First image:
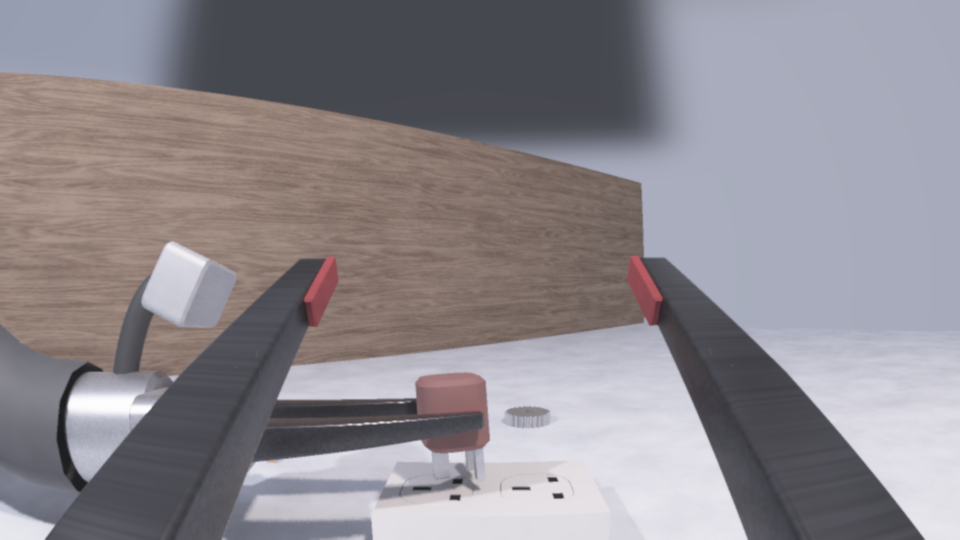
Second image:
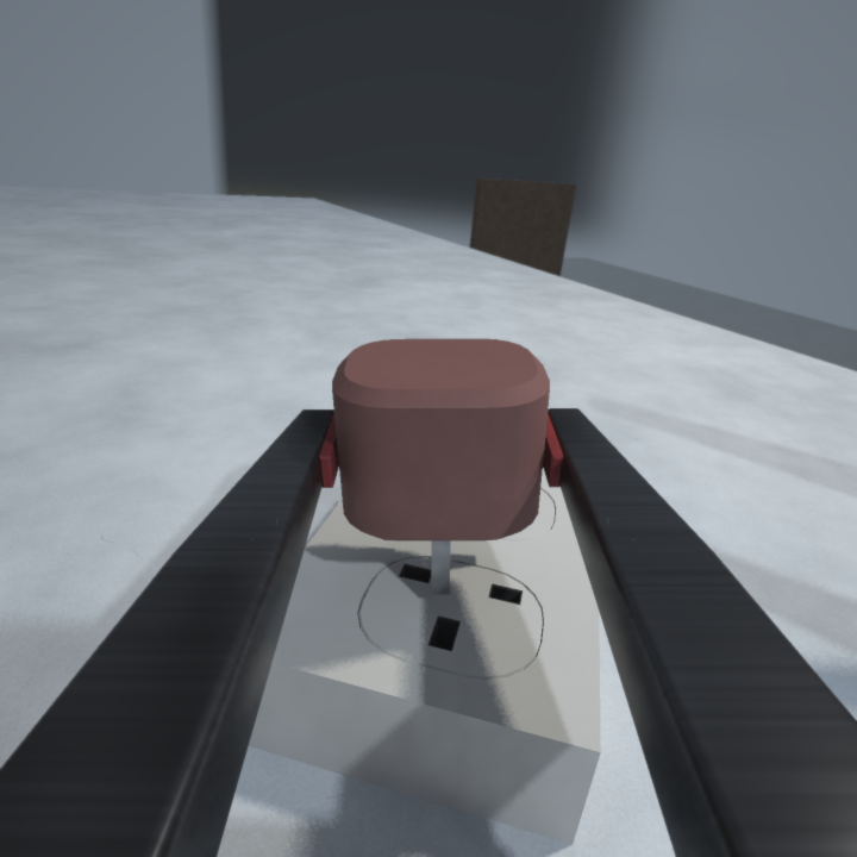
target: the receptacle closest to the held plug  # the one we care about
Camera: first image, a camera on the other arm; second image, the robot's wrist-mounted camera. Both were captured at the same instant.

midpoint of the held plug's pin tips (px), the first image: (456, 476)
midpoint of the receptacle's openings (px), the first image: (437, 488)
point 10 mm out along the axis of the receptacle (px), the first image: (436, 470)
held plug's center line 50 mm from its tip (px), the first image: (449, 378)
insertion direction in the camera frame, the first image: [0.01, 1.00, -0.01]
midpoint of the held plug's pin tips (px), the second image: (440, 561)
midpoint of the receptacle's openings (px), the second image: (452, 609)
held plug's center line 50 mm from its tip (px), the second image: (440, 366)
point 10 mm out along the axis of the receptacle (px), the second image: (456, 574)
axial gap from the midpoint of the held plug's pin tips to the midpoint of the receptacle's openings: 4.9 mm
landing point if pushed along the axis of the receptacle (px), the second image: (438, 578)
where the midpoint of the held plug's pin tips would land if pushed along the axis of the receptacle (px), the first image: (457, 485)
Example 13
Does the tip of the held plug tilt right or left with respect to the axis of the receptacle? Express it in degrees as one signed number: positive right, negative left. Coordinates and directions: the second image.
5
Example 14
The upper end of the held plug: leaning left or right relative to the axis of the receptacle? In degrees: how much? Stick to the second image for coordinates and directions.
left, 5 degrees
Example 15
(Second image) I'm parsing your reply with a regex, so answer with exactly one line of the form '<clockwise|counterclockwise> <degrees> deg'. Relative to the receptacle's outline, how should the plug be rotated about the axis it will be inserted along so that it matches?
clockwise 14 deg
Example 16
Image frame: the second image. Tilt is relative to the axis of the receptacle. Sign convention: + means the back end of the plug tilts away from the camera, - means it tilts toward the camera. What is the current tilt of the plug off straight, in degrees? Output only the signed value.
-3
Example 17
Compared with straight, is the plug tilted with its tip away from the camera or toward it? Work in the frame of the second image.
It's tilted with its tip away from the camera.
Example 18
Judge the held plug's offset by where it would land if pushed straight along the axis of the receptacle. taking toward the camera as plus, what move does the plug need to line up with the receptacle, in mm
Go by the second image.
+10.3 mm
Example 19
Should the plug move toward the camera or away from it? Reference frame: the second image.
toward
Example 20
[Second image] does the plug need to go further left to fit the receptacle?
no
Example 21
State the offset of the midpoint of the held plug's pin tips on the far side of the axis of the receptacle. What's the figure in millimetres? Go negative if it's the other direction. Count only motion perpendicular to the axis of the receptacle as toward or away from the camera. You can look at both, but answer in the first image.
4.6
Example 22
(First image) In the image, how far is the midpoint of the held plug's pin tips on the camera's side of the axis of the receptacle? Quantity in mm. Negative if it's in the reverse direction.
-4.6
